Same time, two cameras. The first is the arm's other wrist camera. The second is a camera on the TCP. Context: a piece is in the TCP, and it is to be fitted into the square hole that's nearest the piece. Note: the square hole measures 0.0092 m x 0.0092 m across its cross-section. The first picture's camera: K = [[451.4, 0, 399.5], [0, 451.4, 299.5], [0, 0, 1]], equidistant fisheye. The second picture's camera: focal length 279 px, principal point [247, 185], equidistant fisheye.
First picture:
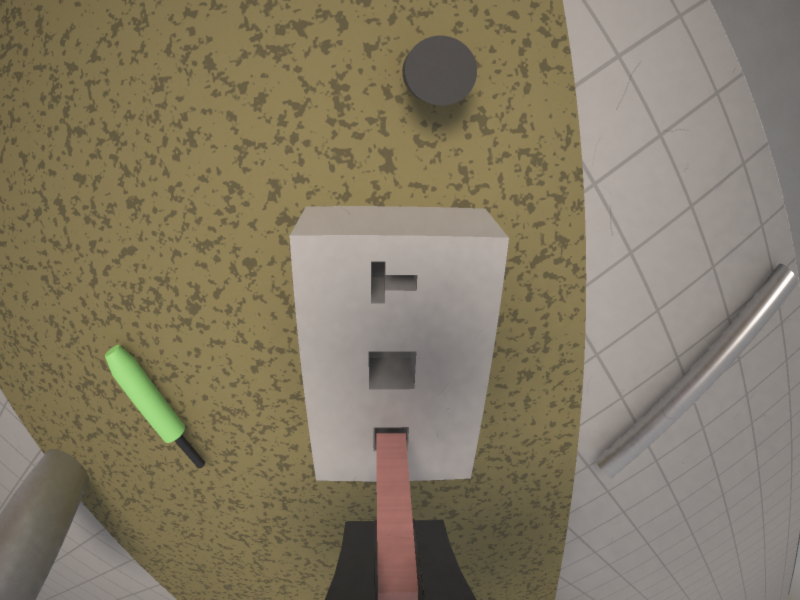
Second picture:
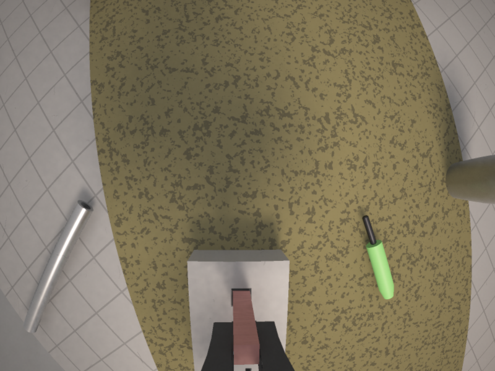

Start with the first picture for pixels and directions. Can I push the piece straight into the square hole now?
Yes. It's lined up and straight, so slide it straight in.
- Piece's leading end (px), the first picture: [390, 443]
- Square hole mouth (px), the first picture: [390, 440]
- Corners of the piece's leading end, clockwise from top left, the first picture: [376, 433], [405, 433], [404, 453], [376, 453]
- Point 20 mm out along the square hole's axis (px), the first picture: [393, 494]
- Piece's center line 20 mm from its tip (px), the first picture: [393, 499]
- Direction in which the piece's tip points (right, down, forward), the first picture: [-0.04, -0.45, 0.89]
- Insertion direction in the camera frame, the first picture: [-0.04, -0.45, 0.89]
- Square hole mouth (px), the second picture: [241, 297]
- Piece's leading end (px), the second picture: [241, 298]
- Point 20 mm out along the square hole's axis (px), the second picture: [242, 315]
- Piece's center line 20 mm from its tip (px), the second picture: [243, 317]
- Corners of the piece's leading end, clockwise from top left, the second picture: [232, 291], [249, 290], [249, 306], [232, 306]
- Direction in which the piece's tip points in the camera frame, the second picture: [-0.05, 0.01, 1.00]
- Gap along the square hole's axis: 1.5 mm
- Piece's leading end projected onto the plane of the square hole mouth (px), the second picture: [241, 297]
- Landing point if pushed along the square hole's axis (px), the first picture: [390, 440]
